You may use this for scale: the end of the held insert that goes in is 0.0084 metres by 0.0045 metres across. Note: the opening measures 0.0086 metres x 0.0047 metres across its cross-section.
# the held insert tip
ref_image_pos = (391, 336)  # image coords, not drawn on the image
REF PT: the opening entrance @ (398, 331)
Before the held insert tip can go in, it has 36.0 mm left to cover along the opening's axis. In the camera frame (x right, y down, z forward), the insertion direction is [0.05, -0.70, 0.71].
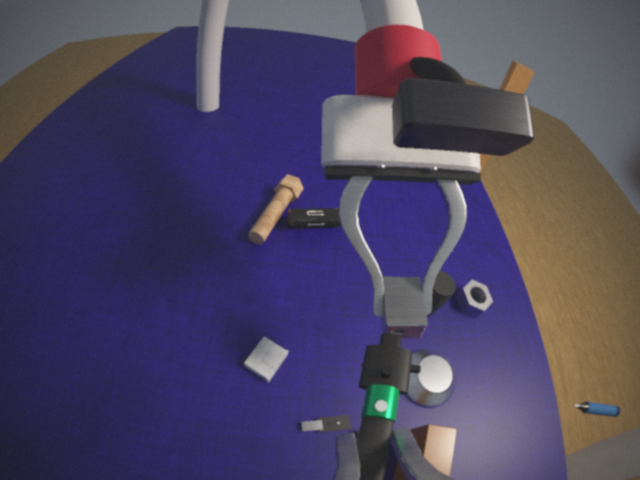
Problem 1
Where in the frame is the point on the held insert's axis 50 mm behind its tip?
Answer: (369, 462)
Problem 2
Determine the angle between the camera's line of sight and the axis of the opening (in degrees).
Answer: 61.7 degrees
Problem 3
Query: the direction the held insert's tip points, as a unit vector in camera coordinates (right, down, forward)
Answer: [0.24, -0.68, 0.69]
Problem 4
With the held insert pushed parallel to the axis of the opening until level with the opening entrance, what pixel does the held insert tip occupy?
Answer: (385, 267)
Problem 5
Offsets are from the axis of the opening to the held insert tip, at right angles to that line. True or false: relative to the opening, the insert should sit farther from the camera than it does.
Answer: True
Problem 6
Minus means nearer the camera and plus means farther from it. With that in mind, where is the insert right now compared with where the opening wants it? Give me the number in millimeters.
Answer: -63.6 mm
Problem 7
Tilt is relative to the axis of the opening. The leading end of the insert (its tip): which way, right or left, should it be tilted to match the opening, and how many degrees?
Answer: Left, 10.4°
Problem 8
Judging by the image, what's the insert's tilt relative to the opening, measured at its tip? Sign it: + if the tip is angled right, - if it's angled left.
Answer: 10.4°
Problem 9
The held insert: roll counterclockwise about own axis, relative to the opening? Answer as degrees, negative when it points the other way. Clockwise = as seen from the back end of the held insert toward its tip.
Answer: +3.1
